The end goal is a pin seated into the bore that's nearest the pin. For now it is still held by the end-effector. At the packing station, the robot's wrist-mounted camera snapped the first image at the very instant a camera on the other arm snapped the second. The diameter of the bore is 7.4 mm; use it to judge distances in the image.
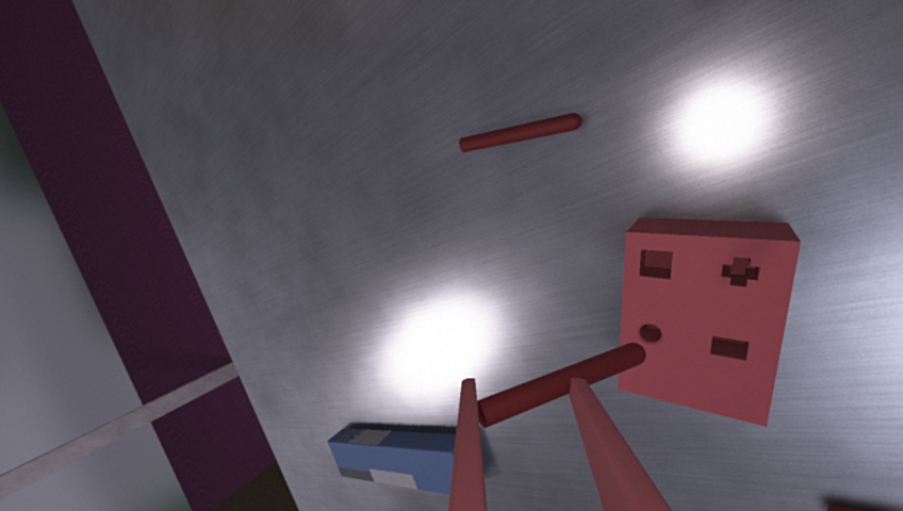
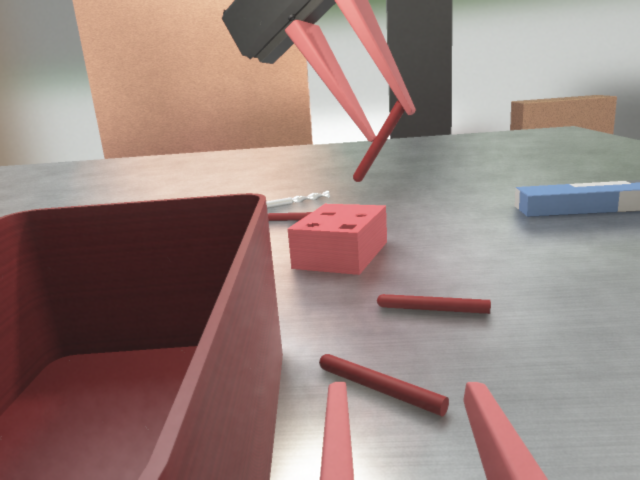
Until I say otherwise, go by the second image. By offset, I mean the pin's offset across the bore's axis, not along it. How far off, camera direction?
5.4 mm too close to the camera.
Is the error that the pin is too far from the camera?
No
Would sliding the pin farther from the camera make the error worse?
No
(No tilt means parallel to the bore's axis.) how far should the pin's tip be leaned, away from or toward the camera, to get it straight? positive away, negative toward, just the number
-10°
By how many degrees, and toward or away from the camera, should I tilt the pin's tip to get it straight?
10 degrees, toward the camera.
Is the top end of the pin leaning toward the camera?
Yes
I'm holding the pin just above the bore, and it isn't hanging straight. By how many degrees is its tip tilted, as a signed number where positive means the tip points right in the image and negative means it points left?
-32°
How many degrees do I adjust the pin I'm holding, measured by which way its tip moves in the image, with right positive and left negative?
32°
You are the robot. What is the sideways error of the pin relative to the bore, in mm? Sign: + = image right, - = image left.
-2.4 mm
